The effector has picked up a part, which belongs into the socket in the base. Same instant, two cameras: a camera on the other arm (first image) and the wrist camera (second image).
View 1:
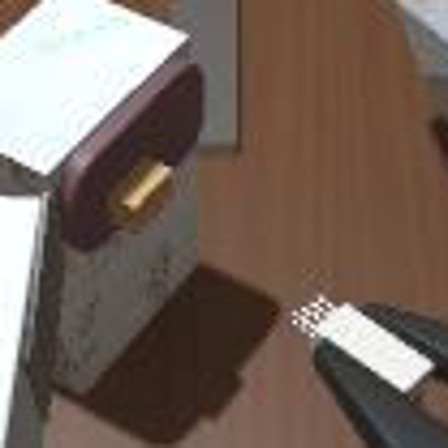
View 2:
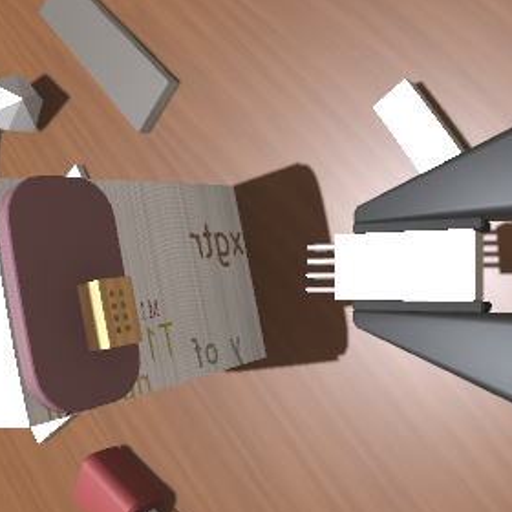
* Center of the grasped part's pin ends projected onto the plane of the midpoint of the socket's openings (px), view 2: (162, 302)
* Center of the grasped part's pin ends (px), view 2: (311, 268)
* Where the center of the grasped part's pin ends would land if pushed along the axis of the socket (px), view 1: (158, 237)
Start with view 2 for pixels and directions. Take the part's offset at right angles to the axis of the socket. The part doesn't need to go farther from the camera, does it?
No, it doesn't.
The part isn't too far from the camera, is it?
Yes, it is.
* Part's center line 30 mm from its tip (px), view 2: (471, 266)
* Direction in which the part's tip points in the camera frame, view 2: [-0.79, -0.02, 0.61]
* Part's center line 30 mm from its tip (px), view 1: (411, 384)
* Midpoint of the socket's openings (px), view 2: (120, 311)
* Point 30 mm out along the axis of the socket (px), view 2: (227, 286)
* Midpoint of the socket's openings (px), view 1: (154, 202)
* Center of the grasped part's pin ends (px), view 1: (305, 309)
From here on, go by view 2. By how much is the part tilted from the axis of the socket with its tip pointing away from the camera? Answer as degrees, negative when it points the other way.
0
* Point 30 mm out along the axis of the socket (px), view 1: (266, 256)
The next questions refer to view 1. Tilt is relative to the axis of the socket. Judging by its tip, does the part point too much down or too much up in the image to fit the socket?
up
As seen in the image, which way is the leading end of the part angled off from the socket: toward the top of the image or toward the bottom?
top
